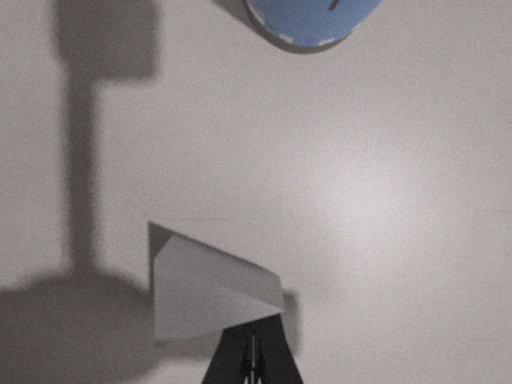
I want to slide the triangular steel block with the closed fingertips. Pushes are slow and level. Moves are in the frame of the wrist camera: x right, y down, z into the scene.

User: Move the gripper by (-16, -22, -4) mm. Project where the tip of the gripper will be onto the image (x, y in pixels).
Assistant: (219, 280)

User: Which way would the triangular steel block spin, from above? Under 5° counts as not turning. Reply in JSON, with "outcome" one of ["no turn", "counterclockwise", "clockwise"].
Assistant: {"outcome": "counterclockwise"}

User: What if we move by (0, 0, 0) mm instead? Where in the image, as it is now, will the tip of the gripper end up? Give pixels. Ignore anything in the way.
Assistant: (253, 323)
